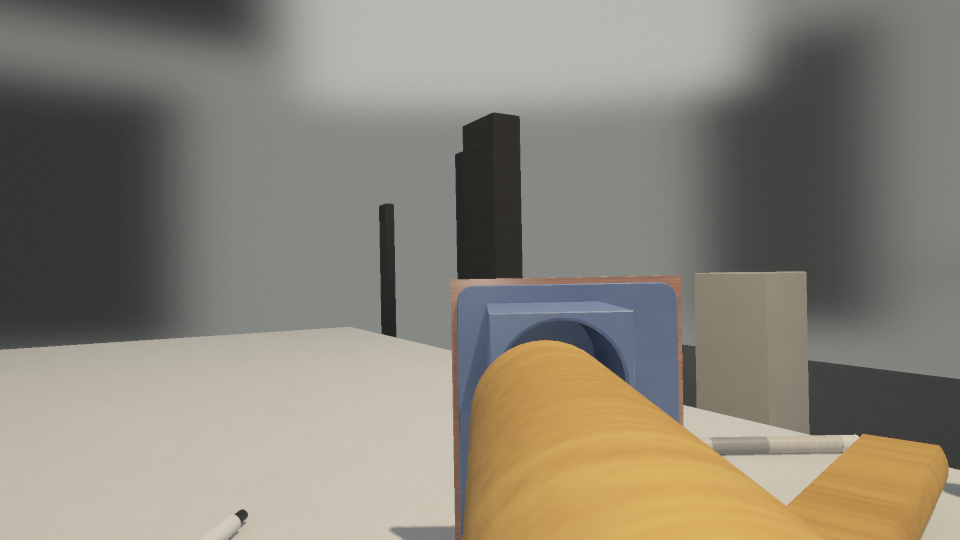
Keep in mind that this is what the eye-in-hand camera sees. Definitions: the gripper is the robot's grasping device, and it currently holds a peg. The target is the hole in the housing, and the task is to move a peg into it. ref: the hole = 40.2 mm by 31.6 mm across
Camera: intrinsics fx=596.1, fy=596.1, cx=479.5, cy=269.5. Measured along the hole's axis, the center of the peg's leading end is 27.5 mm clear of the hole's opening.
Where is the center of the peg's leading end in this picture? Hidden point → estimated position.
(545, 414)
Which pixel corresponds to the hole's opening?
(562, 384)
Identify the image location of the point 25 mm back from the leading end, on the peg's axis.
(557, 441)
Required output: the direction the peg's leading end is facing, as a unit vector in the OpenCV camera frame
[0.00, 0.00, 1.00]
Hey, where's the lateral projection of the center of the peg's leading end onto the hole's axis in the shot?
(576, 404)
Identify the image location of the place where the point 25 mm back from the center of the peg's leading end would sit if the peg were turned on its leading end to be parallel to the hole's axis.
(557, 441)
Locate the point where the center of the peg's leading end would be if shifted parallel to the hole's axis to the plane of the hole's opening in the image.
(535, 393)
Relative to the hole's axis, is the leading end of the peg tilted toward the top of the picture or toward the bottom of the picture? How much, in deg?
0°
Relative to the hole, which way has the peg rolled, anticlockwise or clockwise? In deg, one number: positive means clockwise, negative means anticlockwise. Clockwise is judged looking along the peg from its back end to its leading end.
1
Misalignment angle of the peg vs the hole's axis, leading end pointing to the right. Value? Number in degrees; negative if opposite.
0
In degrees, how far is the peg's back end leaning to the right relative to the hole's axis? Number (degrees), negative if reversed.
0
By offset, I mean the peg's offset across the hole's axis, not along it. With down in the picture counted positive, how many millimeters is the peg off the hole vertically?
3 mm
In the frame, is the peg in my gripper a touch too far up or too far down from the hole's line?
down
